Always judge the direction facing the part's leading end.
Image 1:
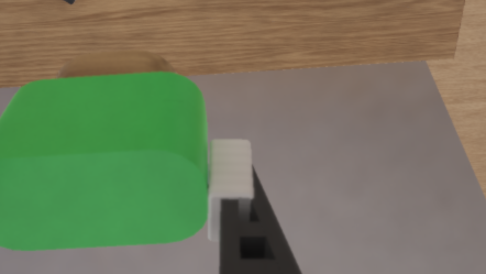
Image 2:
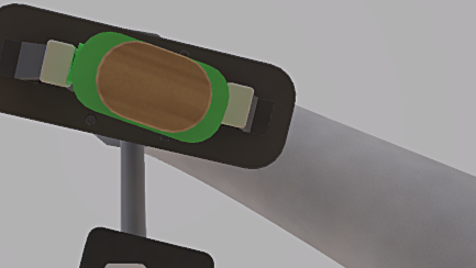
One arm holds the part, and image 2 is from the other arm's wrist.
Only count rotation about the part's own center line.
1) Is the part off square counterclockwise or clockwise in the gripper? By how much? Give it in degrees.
6° clockwise
